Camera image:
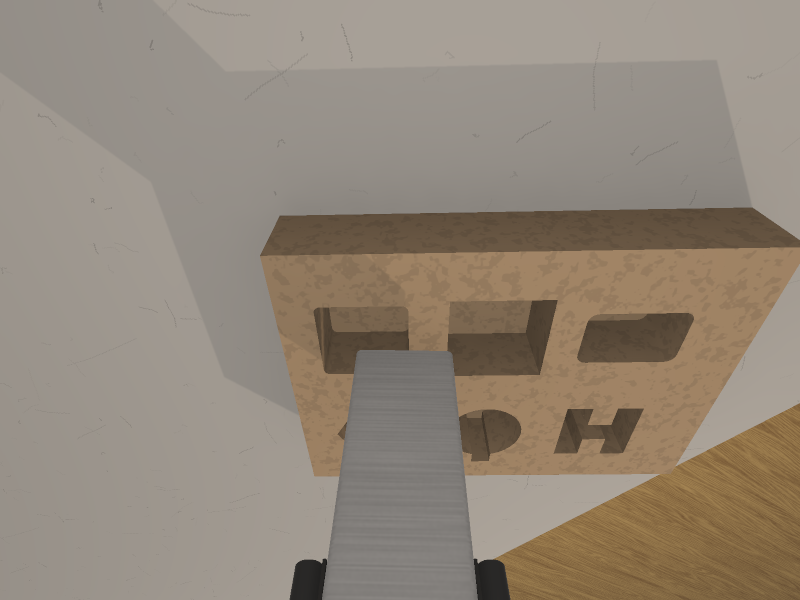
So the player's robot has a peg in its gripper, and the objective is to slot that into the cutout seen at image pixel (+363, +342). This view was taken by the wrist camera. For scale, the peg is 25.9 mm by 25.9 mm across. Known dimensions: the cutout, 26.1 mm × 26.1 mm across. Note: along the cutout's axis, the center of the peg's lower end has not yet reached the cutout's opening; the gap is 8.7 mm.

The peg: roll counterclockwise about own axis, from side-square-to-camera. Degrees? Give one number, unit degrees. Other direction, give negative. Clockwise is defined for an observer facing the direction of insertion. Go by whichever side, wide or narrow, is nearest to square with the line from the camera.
0
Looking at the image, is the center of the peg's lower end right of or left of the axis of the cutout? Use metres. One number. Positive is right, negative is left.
0.0122
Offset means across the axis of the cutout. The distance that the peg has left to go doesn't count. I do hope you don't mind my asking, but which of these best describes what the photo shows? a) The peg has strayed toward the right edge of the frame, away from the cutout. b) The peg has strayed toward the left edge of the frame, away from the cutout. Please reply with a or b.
a
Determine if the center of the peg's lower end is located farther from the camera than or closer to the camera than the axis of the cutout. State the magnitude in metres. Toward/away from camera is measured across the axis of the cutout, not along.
0.0072 m farther
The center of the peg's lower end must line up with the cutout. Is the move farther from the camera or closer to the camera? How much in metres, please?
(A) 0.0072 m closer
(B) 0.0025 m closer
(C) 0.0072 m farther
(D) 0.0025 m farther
A
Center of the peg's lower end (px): [404, 383]
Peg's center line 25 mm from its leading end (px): [402, 461]
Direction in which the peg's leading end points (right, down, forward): [0.02, -0.60, 0.80]
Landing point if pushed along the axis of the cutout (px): [404, 361]
